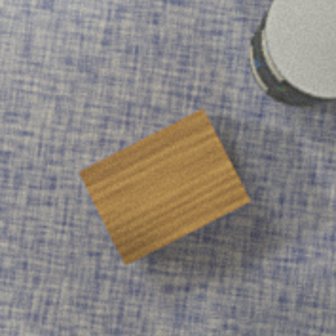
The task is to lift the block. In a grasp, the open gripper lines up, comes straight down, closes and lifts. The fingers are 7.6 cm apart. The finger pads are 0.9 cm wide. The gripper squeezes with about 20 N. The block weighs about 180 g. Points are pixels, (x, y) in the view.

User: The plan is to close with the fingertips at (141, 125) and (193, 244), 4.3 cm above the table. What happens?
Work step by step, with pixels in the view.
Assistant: Way in: clear.
The fingers overlap it by 2.3 cm from their tips.
Width at the pads: 5.8 cm
Once gripped, the pads press on it head-on.
Weight: about 180 g
Center of mass: (166, 183), 0.3 cm horizontally from the middle of where it's gripped
The pads can hold that.
Answer: It's held firmly, and lifts cleanly.
